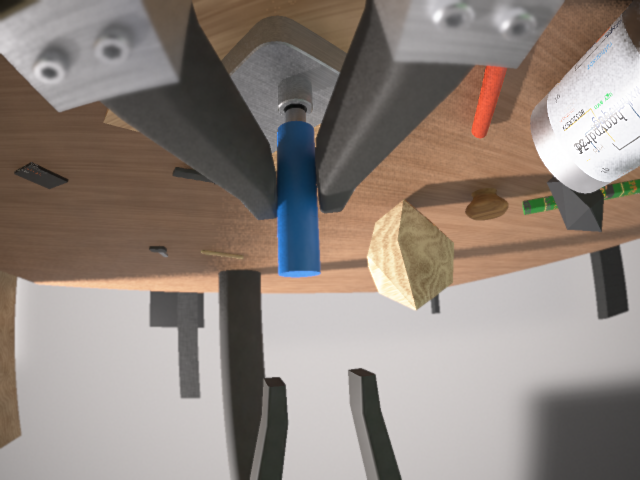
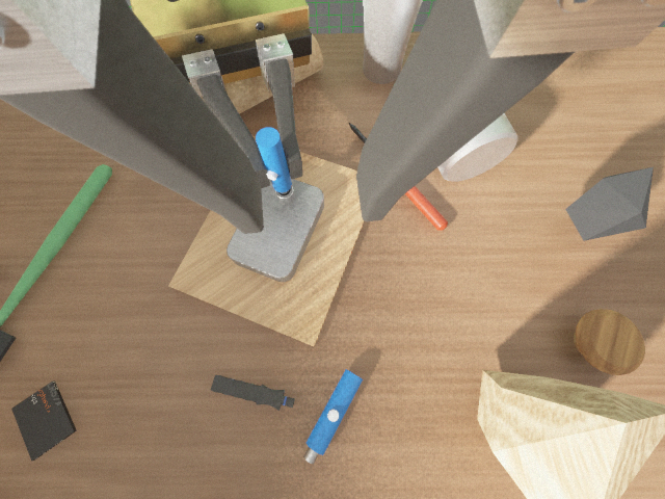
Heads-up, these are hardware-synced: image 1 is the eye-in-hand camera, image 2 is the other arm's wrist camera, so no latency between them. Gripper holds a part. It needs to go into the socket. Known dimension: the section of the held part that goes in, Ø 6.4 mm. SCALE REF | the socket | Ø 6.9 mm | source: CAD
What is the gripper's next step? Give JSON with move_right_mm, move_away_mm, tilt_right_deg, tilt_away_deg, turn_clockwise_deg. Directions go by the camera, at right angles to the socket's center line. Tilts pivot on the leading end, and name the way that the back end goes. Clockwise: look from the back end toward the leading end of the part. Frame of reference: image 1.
{"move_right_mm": 0.0, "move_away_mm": -0.1, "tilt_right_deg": 0, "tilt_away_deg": 0, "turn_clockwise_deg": 0}
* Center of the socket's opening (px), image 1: (295, 110)
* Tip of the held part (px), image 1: (295, 113)
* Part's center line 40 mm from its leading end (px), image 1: (298, 241)
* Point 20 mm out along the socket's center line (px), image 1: (296, 168)
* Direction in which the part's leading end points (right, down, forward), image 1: [-0.05, -0.97, 0.24]
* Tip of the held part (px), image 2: (284, 189)
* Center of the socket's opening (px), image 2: (284, 190)
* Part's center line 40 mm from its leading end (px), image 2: (271, 148)
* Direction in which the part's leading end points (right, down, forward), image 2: [0.01, 0.31, 0.95]
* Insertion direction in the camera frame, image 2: [0.01, 0.31, 0.95]
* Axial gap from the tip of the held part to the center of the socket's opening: 0.001 m
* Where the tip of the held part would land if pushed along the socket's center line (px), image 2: (284, 190)
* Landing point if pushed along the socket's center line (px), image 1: (295, 110)
